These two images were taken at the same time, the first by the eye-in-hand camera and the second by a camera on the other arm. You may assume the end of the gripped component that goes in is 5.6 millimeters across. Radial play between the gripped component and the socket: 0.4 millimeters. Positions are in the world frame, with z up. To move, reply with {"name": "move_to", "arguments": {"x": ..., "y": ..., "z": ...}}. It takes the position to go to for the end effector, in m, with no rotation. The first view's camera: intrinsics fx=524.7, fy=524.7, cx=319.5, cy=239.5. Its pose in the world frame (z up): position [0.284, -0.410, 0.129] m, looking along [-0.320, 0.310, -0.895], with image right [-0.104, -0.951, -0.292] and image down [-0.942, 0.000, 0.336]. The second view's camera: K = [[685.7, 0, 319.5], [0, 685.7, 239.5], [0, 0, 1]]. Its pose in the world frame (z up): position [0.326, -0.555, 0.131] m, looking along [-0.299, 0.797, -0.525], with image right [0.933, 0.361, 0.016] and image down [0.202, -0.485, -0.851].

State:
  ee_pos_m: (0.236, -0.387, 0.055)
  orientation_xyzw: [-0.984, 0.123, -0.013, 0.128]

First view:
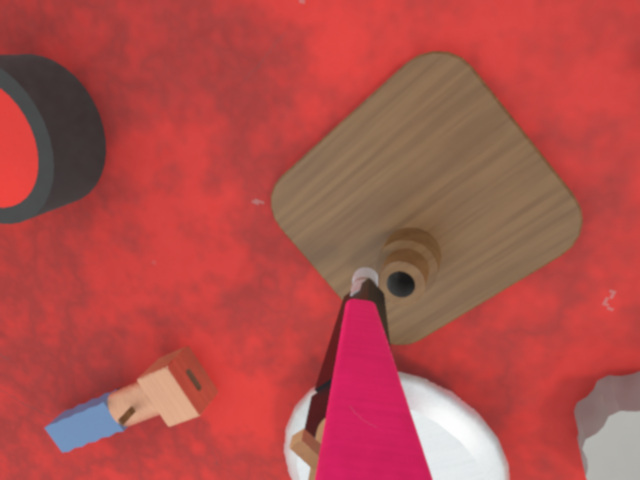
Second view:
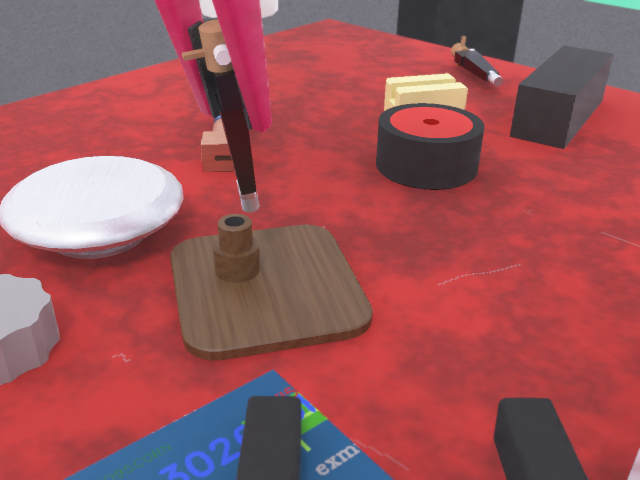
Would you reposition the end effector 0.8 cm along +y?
{"name": "move_to", "arguments": {"x": 0.236, "y": -0.379, "z": 0.055}}
